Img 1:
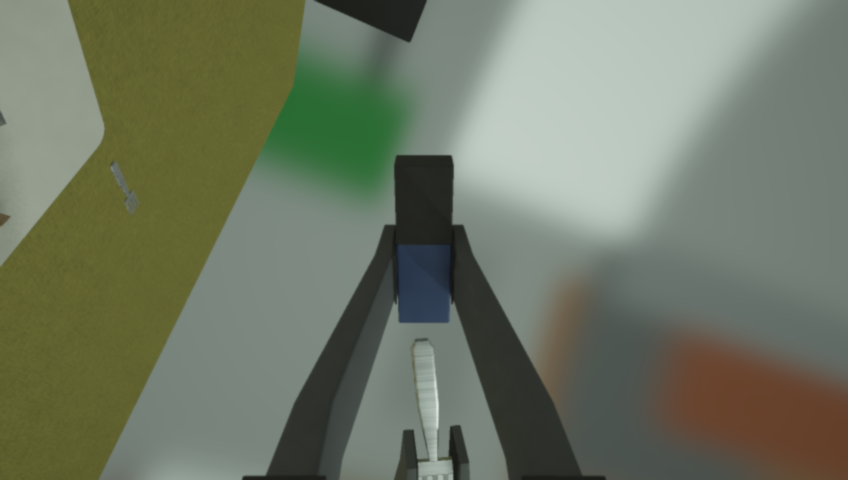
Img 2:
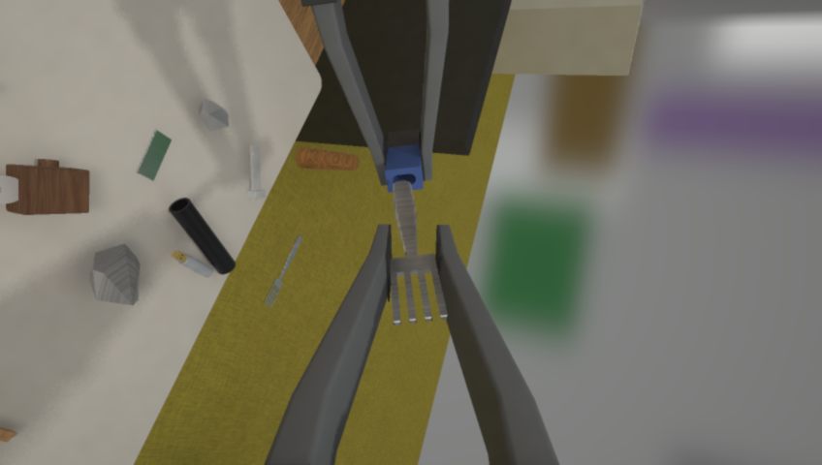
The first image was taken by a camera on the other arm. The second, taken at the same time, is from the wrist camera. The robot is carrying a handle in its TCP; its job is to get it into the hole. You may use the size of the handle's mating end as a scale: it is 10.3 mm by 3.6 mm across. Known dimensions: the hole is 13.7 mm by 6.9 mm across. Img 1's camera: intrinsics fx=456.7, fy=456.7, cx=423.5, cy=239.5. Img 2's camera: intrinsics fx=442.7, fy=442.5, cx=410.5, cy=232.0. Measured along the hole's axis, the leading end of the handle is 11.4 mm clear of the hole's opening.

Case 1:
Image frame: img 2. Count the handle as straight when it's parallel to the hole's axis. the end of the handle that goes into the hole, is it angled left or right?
left
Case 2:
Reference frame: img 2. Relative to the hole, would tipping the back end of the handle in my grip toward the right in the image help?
No
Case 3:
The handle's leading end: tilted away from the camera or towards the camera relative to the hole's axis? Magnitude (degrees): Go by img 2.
1 degree away
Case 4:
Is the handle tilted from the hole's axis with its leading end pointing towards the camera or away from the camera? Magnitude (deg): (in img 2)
1 degree away
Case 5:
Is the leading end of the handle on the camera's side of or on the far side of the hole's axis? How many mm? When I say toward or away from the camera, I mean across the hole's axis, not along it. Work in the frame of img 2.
4 mm to the camera's side
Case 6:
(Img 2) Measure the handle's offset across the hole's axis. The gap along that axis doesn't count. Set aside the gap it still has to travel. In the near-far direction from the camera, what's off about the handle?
It's too near the camera.
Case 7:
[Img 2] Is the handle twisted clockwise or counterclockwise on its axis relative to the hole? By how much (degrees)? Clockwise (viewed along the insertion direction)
2 degrees clockwise
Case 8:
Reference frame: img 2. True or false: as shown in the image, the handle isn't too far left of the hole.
False
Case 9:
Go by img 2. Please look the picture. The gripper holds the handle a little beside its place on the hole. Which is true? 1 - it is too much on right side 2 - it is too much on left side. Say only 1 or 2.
2
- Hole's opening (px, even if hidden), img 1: (423,312)
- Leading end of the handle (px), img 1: (421,339)
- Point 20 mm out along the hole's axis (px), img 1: (423,349)
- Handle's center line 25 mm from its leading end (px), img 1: (425,383)
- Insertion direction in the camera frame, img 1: [0.00, -0.90, -0.44]
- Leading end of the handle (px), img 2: (401,182)
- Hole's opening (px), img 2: (404,179)
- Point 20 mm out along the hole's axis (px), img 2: (403,195)
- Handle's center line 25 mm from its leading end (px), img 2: (404,202)
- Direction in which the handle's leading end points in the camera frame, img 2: [-0.08, -0.51, 0.86]
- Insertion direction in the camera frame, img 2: [0.00, -0.53, 0.85]
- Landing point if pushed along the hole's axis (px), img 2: (401,174)
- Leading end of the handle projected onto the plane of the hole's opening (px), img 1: (421,318)
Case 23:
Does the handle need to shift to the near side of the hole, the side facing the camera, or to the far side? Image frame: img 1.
far
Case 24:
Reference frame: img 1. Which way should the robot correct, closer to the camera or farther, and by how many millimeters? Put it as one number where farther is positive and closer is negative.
+4 mm
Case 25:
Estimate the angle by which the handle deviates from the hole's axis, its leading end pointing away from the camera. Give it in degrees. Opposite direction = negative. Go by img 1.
0
